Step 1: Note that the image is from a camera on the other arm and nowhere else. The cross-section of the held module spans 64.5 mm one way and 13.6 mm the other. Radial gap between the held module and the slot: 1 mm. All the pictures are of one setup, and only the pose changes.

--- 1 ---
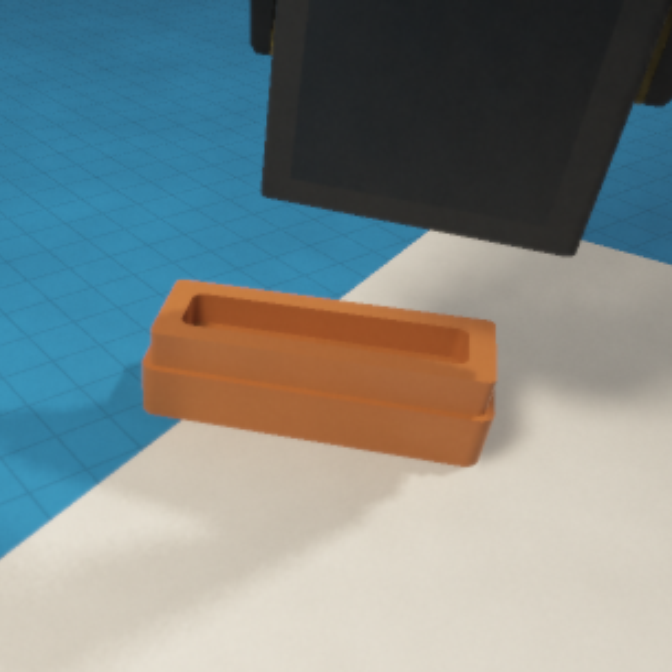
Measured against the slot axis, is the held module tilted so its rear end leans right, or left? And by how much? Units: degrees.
0.2° left

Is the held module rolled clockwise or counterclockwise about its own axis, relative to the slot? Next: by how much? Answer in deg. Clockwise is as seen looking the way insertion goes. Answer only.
10.9° clockwise

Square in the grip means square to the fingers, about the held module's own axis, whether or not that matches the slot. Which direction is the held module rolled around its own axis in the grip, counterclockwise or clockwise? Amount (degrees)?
0.0°

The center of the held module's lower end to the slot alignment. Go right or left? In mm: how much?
14.7 mm left

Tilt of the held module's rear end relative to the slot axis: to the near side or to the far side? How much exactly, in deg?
2.0° to the near side
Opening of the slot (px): [323, 326]
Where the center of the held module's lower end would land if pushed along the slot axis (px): [386, 335]
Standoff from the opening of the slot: 29.0 mm

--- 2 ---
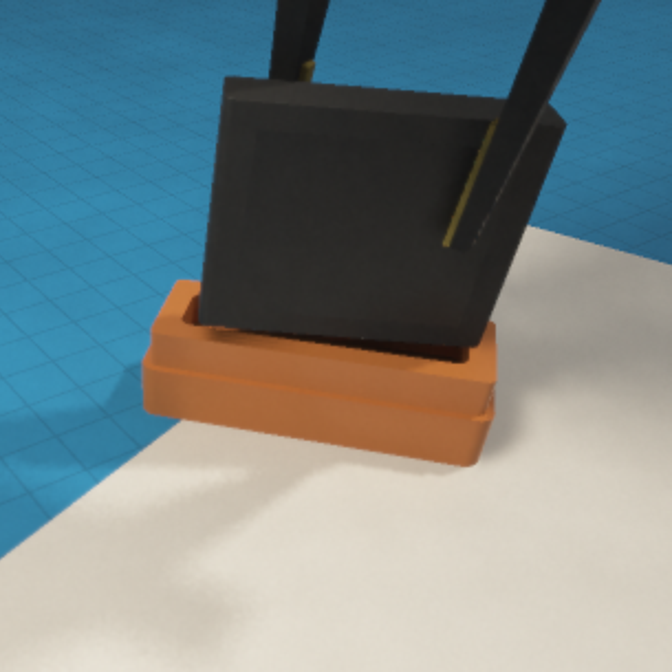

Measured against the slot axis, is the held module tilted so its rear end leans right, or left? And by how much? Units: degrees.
3.7° right

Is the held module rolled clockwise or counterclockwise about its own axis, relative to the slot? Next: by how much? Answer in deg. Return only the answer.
12.9° counterclockwise

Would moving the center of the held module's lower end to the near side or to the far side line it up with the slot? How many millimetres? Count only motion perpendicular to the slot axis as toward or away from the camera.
0.8 mm to the far side

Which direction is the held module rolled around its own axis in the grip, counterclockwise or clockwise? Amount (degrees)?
27.8° counterclockwise

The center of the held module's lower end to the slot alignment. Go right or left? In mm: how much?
2.8 mm left

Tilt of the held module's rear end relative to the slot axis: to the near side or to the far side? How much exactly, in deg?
0.0°
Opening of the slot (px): [323, 326]
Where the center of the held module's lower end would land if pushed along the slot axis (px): [335, 330]
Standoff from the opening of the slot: 2.2 mm

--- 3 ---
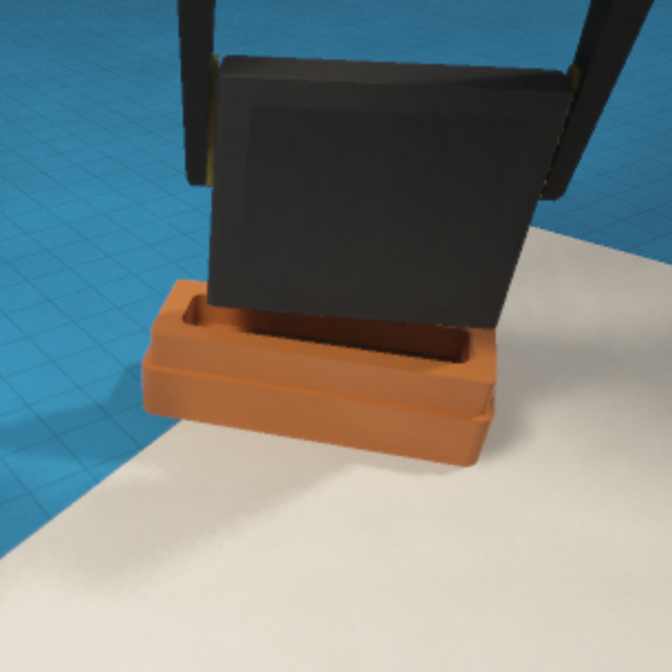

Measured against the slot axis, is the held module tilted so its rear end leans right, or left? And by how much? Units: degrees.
0.0°

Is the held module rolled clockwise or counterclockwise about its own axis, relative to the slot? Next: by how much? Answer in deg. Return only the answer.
6.4° counterclockwise

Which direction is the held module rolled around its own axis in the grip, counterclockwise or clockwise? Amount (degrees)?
3.2° clockwise

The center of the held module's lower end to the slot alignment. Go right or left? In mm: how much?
4.7 mm left

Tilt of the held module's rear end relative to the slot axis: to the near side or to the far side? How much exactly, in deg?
0.0°
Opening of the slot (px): [323, 326]
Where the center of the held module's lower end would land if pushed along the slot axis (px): [343, 328]
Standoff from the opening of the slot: 6.6 mm

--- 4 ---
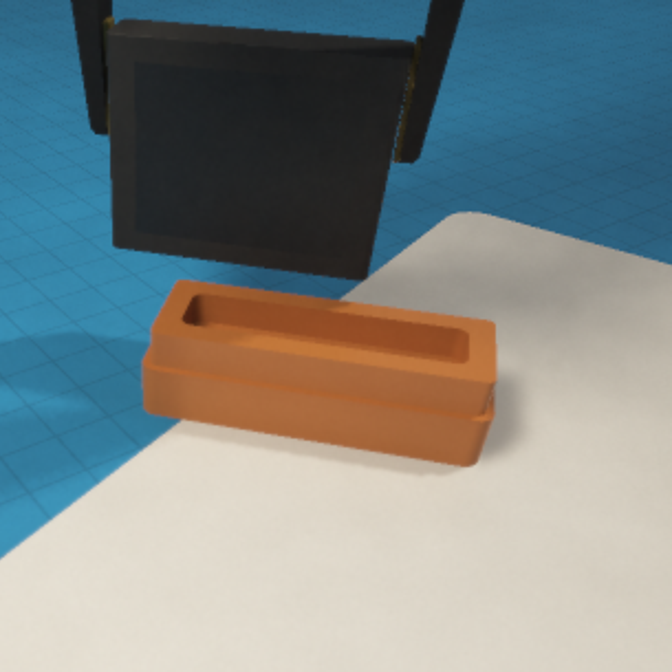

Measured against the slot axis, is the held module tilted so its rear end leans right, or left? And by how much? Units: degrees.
0.4° right

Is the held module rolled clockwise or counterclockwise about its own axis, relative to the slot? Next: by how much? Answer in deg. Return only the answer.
0.0°

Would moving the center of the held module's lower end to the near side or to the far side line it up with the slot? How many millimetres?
22.1 mm to the near side

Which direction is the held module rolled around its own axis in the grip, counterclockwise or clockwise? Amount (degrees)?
0.0°

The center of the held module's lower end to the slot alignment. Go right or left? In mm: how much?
22.2 mm right

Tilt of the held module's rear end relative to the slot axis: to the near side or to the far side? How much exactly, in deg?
0.1° to the far side
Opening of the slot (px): [323, 326]
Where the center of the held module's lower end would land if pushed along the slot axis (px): [238, 275]
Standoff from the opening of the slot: 6.2 mm

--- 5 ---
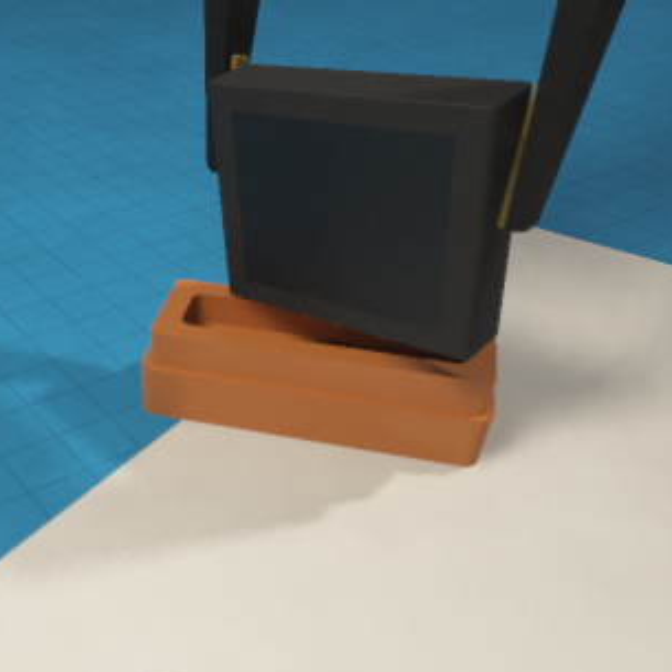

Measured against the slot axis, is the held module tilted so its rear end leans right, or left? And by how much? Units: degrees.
9.3° left

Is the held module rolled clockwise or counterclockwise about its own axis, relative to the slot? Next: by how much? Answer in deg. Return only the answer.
28.5° clockwise

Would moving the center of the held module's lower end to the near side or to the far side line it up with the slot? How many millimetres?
0.8 mm to the far side

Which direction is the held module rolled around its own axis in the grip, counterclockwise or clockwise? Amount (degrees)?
0.9° clockwise

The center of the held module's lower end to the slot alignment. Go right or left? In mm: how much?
5.8 mm left
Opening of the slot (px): [323, 326]
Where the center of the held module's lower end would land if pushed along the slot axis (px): [348, 331]
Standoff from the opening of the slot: 5.4 mm

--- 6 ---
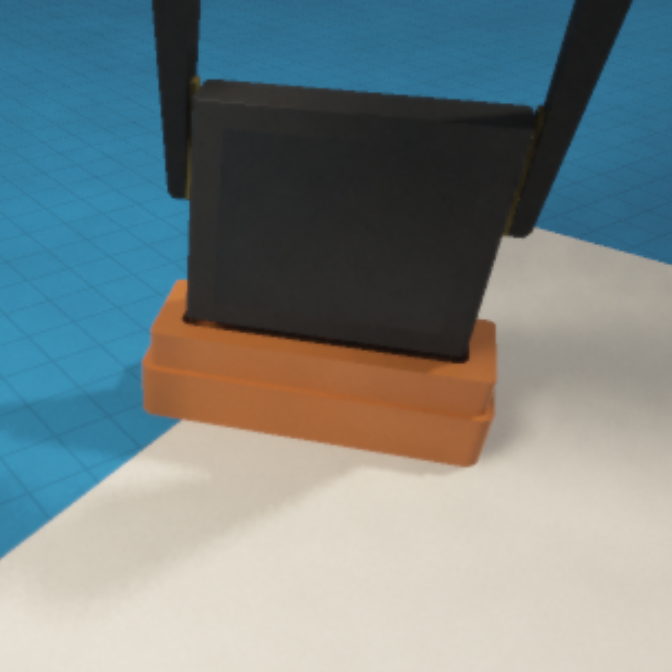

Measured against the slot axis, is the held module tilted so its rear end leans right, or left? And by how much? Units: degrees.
0.0°

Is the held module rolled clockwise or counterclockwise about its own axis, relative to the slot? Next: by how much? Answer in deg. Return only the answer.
0.0°

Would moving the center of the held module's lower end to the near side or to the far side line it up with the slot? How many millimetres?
0.0 mm

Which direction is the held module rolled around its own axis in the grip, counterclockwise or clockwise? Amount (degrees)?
0.0°

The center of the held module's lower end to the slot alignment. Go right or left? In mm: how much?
0.0 mm

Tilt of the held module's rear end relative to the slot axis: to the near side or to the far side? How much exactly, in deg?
0.0°
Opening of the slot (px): [323, 326]
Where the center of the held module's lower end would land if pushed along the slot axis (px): [323, 326]
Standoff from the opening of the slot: 1.1 mm

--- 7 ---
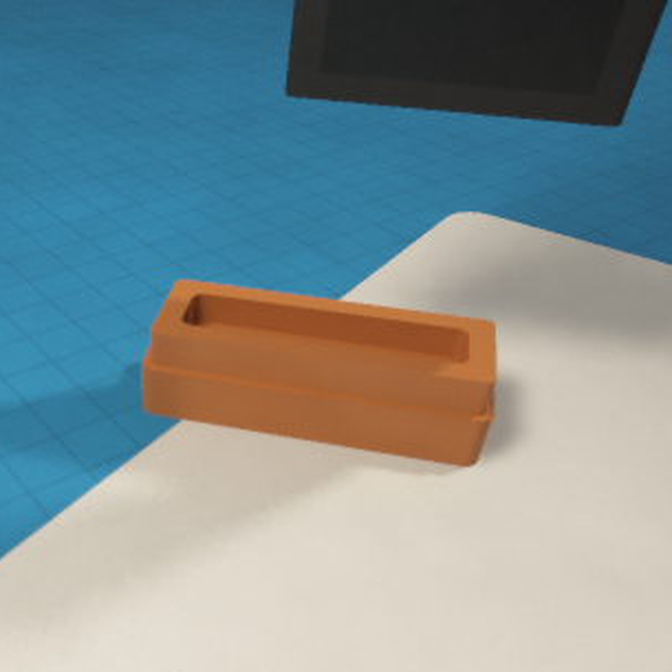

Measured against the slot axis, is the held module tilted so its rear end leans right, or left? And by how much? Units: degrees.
0.0°

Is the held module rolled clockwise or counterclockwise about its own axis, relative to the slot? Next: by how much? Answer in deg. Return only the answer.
1.2° clockwise

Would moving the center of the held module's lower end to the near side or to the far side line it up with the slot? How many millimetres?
12.2 mm to the near side

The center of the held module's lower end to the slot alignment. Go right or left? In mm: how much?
16.5 mm left

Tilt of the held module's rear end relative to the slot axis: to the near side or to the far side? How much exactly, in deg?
0.0°
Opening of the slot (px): [323, 326]
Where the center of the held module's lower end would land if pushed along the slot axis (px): [398, 311]
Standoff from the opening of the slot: 47.1 mm
